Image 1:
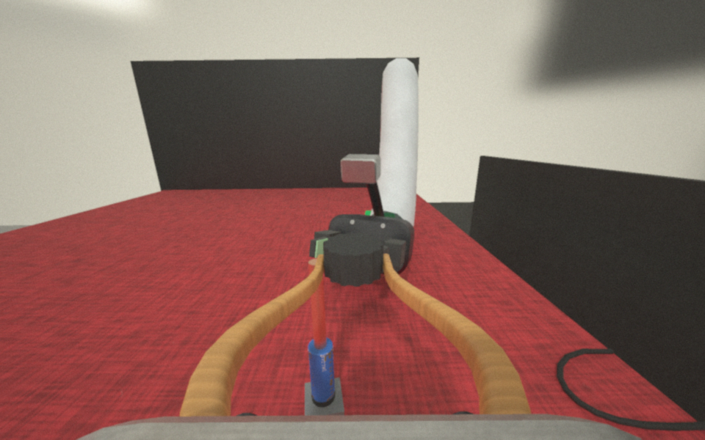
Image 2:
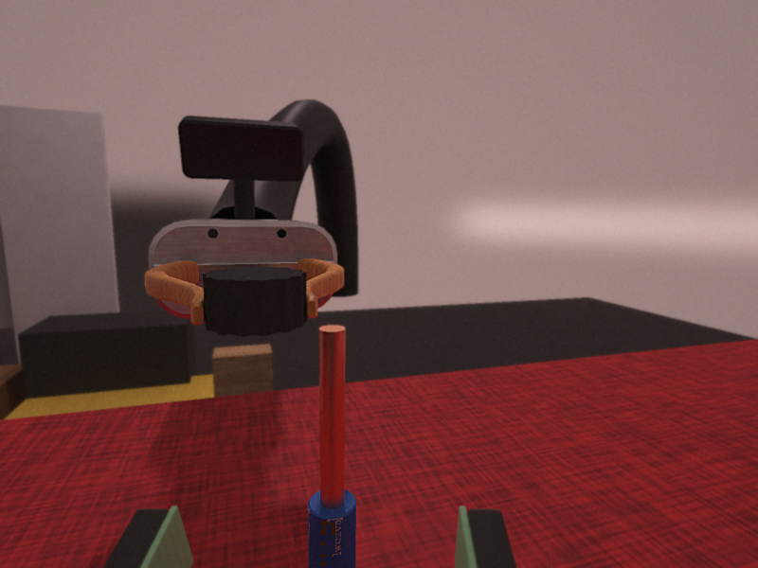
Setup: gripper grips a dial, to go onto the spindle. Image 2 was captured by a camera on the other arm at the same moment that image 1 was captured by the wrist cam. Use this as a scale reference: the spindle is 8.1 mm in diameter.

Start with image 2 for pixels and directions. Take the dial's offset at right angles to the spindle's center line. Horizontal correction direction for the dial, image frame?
right
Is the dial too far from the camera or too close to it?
Too far from the camera, by 9.0 mm.
